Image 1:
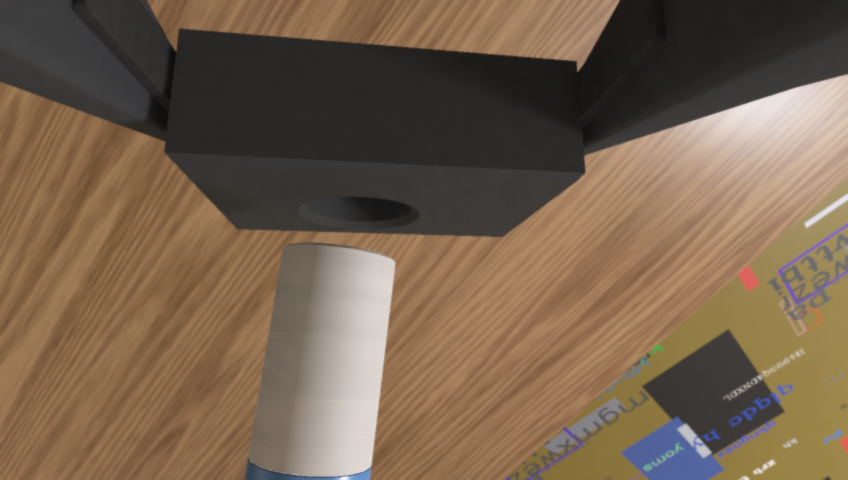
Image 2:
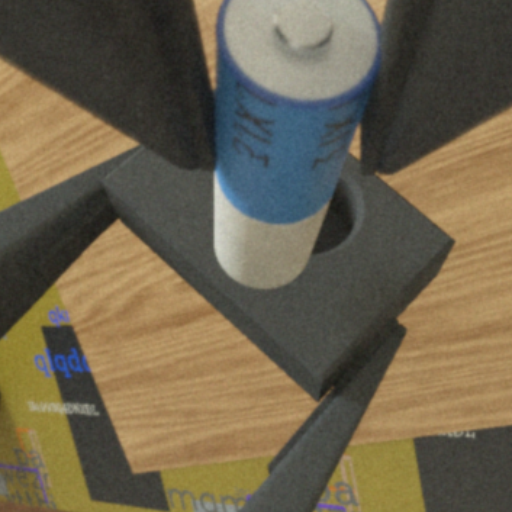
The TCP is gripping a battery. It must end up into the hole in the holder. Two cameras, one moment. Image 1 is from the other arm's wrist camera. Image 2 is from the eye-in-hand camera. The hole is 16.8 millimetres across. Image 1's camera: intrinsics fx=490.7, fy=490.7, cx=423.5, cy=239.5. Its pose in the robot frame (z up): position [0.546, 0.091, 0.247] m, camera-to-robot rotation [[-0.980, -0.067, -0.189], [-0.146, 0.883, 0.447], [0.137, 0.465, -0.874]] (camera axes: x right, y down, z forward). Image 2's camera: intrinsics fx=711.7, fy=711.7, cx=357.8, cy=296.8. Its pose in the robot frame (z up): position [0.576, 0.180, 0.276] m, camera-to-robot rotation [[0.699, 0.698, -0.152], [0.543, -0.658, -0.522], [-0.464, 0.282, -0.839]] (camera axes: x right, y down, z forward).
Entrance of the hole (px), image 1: (359, 215)
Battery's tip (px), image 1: (340, 253)
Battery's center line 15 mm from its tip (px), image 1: (323, 373)
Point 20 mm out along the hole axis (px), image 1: (356, 344)
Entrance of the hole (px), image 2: (308, 206)
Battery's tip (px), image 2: (263, 244)
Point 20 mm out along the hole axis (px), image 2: (312, 141)
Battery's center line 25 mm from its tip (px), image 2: (277, 168)
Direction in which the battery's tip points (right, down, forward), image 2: [-0.19, 0.29, 0.94]
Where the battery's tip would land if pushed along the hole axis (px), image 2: (264, 266)
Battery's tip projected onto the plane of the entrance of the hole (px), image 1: (342, 188)
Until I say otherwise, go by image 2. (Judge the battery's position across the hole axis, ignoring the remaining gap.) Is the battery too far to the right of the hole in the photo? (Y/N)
N
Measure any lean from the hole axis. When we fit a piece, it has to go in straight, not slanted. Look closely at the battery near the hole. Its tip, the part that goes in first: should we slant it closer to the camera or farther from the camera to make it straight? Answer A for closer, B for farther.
A
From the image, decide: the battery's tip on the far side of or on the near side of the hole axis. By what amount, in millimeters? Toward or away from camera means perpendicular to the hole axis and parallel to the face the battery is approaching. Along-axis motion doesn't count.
Near side, 11.0 mm
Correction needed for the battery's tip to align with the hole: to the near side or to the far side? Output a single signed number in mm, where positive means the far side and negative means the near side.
11.0
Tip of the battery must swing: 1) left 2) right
2
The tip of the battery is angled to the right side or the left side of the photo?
It is angled to the left side.
